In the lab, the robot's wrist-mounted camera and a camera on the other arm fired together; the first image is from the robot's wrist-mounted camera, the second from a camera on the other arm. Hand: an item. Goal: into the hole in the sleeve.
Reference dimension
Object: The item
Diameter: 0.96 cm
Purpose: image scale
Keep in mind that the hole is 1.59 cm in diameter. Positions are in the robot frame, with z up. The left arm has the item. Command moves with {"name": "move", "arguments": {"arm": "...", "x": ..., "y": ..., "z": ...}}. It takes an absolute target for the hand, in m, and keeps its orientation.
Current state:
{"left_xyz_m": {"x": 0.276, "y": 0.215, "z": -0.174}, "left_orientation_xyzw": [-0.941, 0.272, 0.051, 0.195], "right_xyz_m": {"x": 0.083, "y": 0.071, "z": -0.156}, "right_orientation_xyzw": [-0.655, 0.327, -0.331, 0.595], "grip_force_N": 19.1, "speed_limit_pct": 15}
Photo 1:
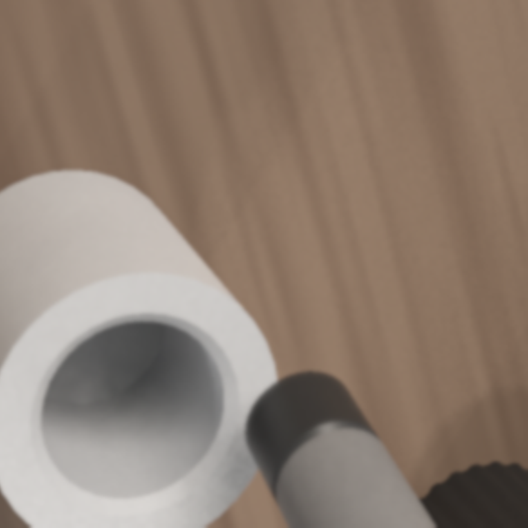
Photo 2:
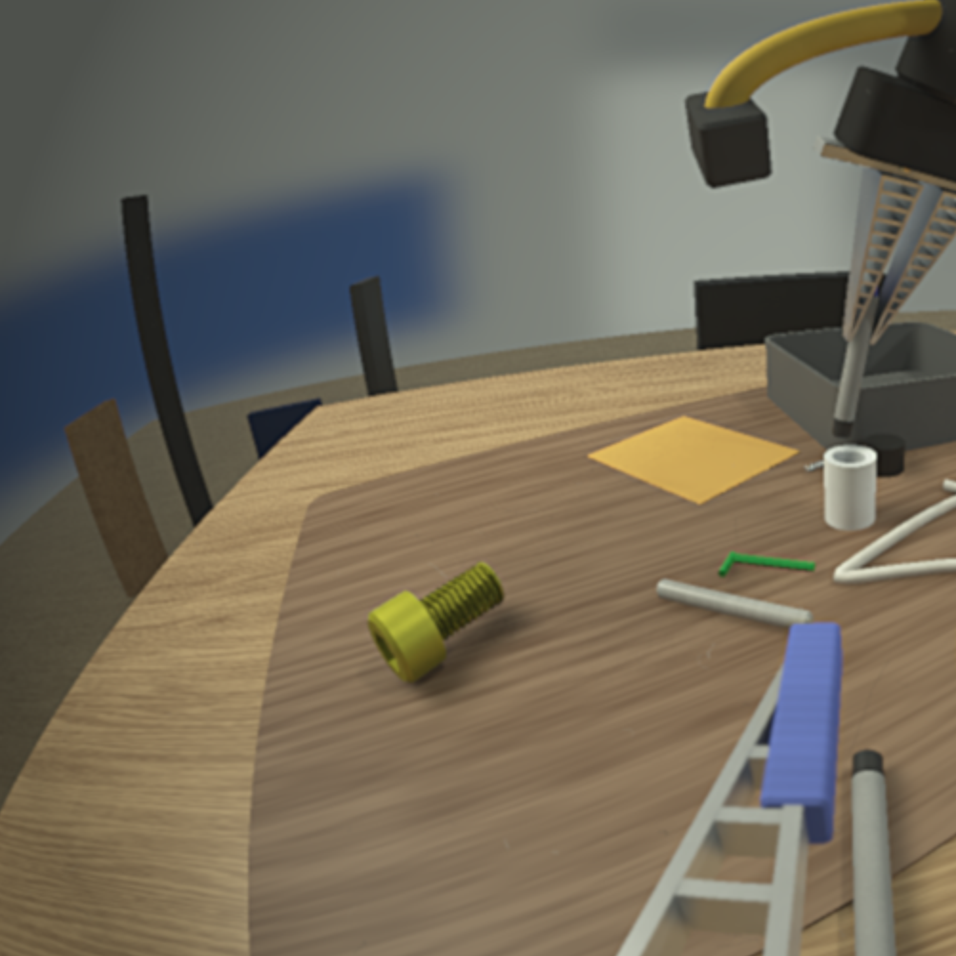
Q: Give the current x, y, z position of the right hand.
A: {"x": 0.083, "y": 0.071, "z": -0.156}
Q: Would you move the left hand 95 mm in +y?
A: {"name": "move", "arguments": {"arm": "left", "x": 0.276, "y": 0.310, "z": -0.174}}
